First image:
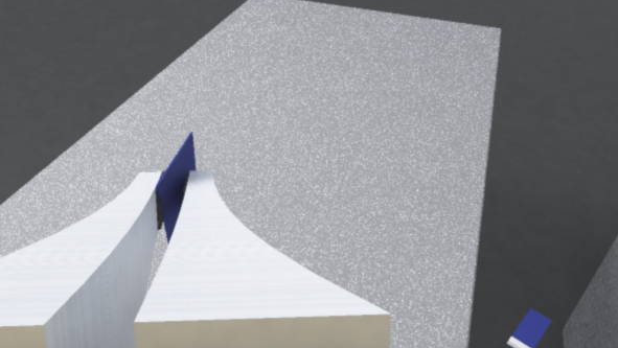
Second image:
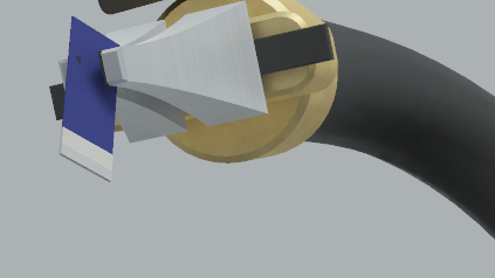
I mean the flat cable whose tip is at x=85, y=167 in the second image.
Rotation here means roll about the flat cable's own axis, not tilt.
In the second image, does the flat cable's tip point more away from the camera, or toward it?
Toward
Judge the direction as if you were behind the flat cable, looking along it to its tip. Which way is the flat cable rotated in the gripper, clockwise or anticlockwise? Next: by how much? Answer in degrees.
Clockwise, 28 degrees
